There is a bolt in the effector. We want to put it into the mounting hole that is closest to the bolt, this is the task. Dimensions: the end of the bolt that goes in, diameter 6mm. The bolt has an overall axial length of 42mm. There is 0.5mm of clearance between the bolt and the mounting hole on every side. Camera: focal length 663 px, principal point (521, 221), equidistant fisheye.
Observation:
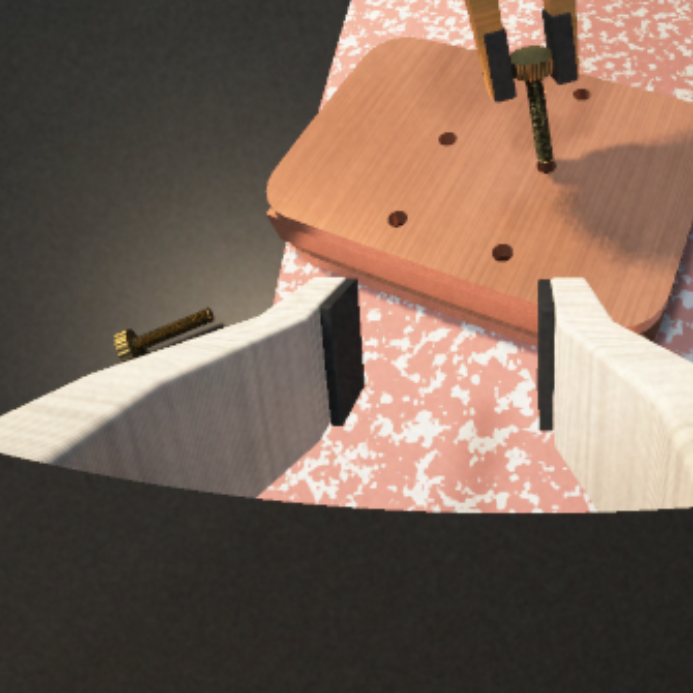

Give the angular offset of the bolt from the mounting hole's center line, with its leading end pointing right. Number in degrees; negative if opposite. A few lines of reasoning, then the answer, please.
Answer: Leading end at (545, 159)
30 mm back along its center line: (534, 86)
If it were straight, that would be at (543, 97)
The difference has a component of 8.4 px left
At about 3.08 px/mm, that's 8.4 / 3.08 = 2.7 mm
Its upper end leans asin(2.7 / 30) = 5° that way, so its leading end points right
Answer: 5
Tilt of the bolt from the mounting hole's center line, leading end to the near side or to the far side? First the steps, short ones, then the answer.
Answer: If it were straight, the bolt would be seen about 41° from end-on
It's seen about 54° from end-on
Its upper end leans 54 - 41 = 13° to the far side, so its leading end points to the near side
Answer: Near side
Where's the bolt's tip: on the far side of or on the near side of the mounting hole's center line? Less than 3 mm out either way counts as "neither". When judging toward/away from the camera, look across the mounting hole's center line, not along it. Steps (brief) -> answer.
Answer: Leading end at (545, 159), mounting hole at (546, 165)
Gap along the axis ≈ 2.9 mm
Pushed straight in, it lands at (545, 164)
Its miss has a component of 1.4 px to the far side
Scale that way ≈ 2.12 px/mm
Offset = 1.4 / 2.12 = 0.7 mm
Answer: neither
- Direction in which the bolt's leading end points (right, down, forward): [0.14, 0.75, 0.65]
